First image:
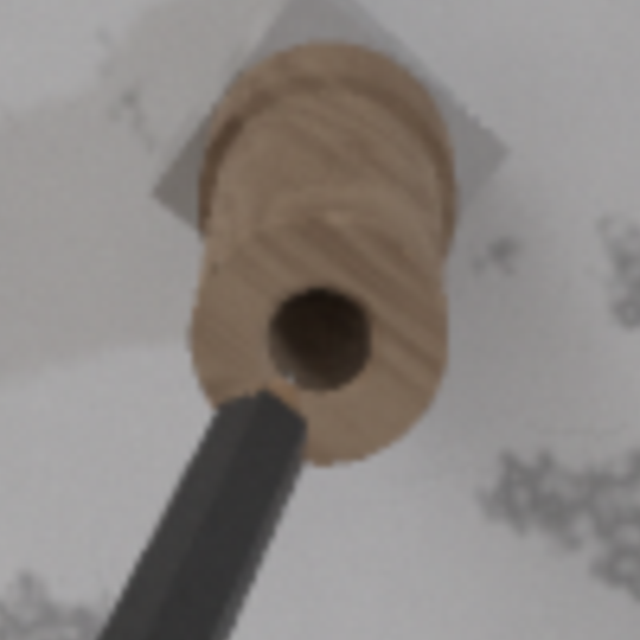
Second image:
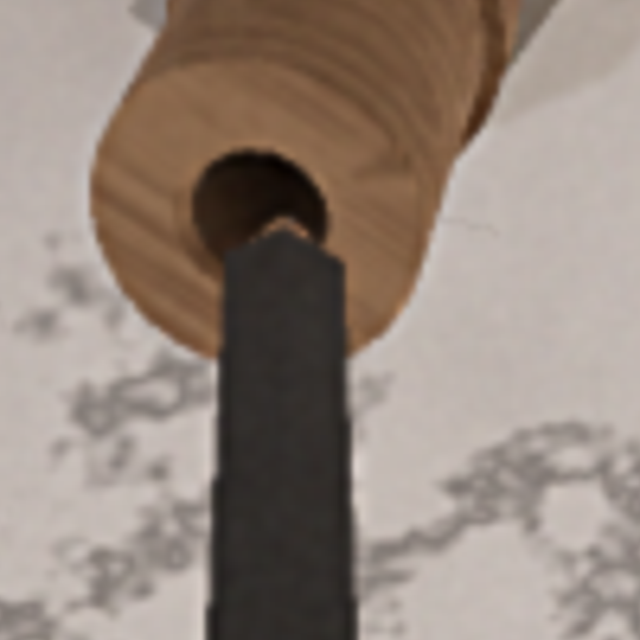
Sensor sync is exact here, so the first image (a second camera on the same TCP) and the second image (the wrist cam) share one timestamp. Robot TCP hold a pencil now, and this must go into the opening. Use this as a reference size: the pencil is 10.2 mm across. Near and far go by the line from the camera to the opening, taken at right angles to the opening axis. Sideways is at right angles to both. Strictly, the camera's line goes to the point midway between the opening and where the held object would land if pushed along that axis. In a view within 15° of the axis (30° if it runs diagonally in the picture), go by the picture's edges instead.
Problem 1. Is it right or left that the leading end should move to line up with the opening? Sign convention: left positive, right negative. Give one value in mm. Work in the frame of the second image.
1.9
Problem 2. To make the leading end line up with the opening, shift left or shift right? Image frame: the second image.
left
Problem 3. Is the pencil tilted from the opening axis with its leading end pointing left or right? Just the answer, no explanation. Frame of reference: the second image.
left
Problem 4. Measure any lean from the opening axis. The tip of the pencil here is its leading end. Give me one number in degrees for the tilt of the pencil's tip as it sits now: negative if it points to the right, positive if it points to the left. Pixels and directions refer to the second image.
+7°
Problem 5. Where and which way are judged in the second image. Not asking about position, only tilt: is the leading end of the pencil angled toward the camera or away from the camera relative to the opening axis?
away
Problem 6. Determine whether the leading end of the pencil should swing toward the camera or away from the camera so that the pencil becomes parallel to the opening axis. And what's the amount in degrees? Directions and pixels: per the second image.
6° toward
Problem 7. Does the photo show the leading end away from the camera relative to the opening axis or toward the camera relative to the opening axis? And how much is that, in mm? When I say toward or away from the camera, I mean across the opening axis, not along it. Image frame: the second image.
3.0 mm toward
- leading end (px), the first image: [288, 378]
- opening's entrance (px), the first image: [319, 345]
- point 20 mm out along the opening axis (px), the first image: [314, 421]
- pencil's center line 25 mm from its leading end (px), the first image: [237, 485]
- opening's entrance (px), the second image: [257, 220]
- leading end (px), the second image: [284, 223]
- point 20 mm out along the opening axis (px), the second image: [213, 325]
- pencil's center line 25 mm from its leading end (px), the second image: [283, 349]
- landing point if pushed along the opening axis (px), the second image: [293, 200]
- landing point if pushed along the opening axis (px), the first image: [289, 361]
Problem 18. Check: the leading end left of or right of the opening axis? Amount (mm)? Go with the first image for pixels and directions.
2.9 mm left
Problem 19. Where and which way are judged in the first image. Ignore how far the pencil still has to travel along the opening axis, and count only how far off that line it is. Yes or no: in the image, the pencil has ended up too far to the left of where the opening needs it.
Yes
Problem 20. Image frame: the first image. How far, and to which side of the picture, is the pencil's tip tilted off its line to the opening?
9° to the right
